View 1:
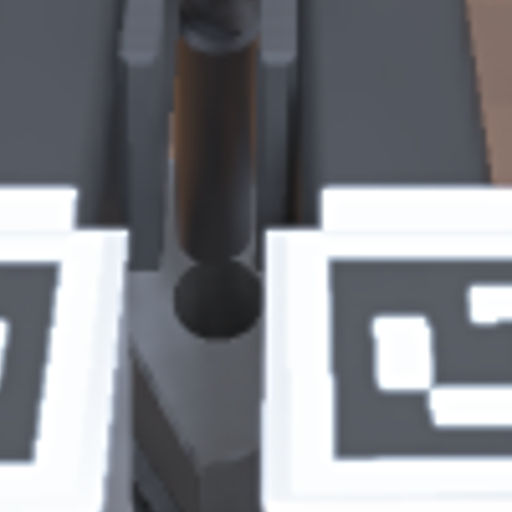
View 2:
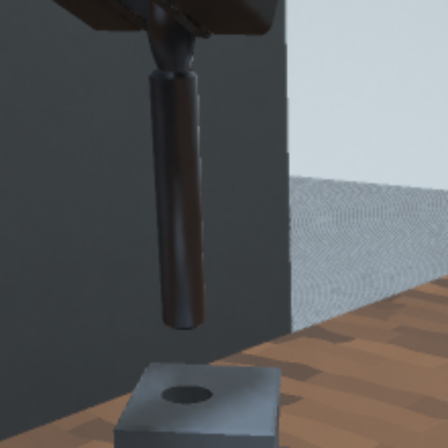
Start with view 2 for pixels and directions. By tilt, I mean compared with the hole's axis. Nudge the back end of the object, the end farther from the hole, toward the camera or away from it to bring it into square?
Away from it
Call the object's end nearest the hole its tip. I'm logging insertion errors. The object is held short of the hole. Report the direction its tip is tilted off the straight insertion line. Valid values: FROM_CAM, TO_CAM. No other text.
FROM_CAM
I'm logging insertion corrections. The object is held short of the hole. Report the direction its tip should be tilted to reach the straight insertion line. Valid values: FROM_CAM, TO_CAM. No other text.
TO_CAM
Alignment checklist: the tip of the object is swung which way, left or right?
right
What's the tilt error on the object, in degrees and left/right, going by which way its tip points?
2° right
